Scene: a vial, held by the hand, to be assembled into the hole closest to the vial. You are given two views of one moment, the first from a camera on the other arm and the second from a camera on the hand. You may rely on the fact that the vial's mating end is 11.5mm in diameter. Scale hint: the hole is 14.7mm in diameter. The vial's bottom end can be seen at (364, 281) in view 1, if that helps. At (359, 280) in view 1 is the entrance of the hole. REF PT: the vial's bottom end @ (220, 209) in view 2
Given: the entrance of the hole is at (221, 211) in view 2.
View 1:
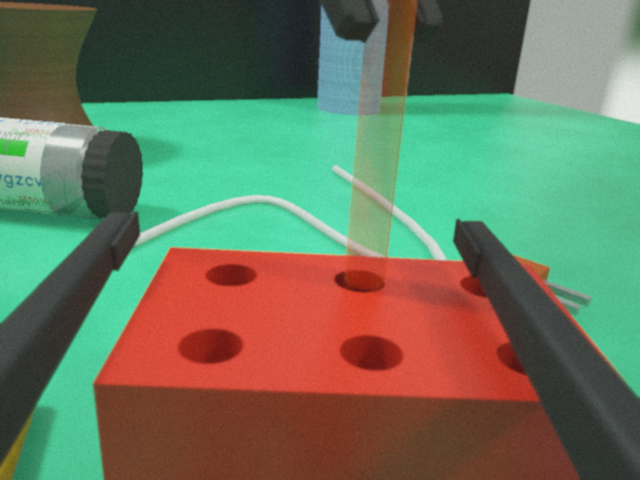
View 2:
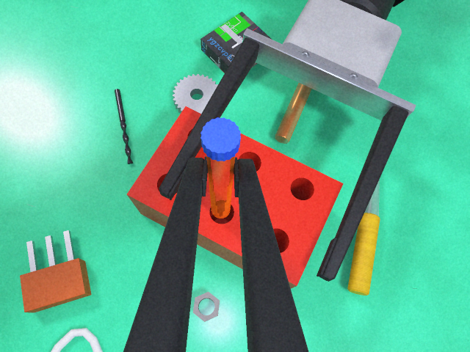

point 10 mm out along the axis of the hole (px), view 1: (362, 248)
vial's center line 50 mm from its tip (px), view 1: (382, 103)
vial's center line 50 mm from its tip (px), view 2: (220, 181)
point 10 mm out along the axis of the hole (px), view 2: (221, 207)
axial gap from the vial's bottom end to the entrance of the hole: 0 mm
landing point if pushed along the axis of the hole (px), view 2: (220, 209)
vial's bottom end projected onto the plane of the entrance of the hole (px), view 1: (364, 282)

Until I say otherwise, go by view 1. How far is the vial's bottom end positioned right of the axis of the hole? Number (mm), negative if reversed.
1

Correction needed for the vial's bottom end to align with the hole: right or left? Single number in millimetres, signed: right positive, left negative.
-1

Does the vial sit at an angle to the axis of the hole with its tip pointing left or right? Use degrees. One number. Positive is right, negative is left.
0

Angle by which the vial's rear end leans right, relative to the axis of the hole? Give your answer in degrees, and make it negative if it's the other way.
0

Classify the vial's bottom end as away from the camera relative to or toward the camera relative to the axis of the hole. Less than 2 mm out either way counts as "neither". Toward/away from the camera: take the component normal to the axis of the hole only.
neither
